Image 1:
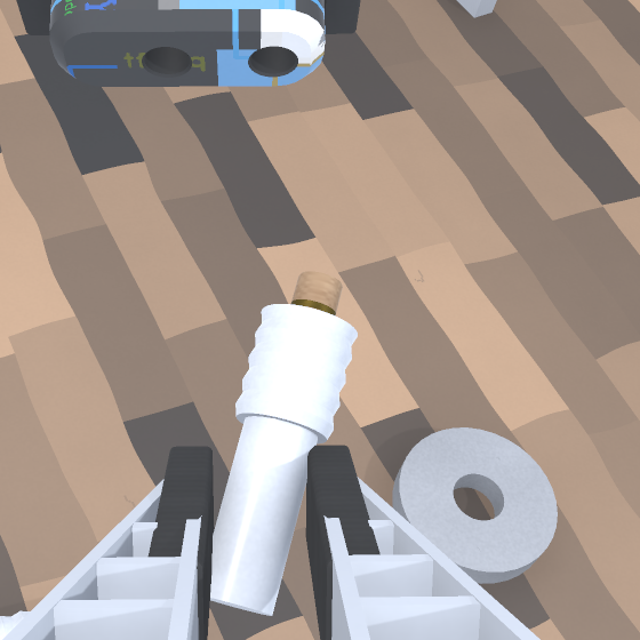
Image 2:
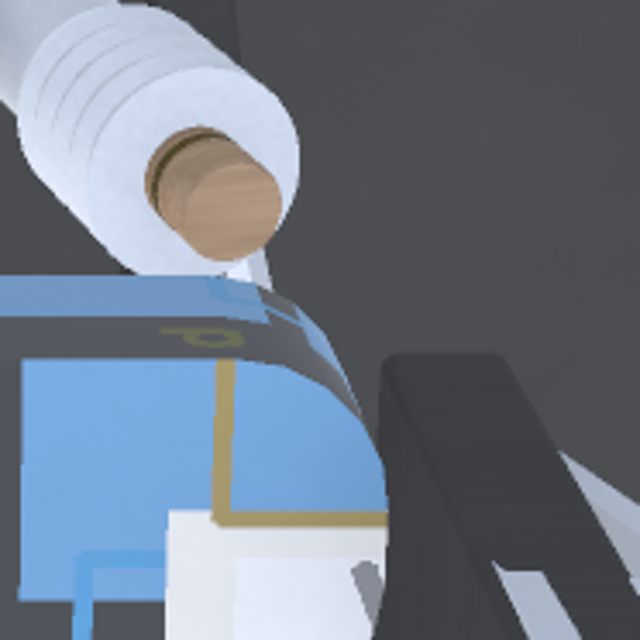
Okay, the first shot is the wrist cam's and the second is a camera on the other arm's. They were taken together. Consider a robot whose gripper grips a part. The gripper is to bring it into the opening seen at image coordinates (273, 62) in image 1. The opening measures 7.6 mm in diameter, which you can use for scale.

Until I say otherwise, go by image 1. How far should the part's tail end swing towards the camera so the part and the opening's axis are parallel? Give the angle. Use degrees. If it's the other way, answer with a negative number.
3
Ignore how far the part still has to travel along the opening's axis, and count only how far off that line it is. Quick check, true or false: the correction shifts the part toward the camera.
True
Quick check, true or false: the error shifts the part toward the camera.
False
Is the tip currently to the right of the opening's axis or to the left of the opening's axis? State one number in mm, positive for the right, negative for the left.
6.9
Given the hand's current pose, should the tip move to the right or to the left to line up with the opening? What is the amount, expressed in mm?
Left, 6.9 mm
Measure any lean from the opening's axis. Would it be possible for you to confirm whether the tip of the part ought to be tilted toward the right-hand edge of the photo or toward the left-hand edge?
It ought to be tilted toward the left-hand edge.
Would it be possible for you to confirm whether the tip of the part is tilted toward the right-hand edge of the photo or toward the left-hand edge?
It is tilted toward the right-hand edge.
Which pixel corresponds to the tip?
(320, 280)
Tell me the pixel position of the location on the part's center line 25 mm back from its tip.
(280, 432)
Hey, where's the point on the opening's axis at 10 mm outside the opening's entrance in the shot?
(274, 114)
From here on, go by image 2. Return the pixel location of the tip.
(233, 212)
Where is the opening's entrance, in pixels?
(181, 425)
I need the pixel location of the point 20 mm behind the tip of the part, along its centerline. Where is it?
(131, 118)
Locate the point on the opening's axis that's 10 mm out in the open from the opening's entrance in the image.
(166, 365)
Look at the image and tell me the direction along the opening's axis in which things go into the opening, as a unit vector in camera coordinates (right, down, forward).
[0.00, 0.31, -0.95]
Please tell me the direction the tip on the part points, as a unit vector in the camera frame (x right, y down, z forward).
[0.27, 0.36, -0.89]
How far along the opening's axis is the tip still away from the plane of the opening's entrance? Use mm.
39.7 mm
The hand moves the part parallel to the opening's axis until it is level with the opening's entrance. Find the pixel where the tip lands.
(310, 417)
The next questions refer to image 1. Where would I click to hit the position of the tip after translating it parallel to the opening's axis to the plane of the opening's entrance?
(314, 63)
